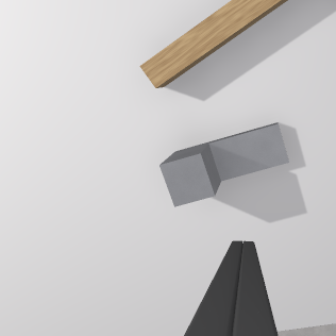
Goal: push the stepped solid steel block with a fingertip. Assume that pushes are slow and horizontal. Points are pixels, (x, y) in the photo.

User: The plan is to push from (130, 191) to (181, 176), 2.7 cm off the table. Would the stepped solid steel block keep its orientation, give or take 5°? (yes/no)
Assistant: yes

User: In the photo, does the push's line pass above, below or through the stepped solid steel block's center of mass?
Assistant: Through it

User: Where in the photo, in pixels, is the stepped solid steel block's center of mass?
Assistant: (209, 166)

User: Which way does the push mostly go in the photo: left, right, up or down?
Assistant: right
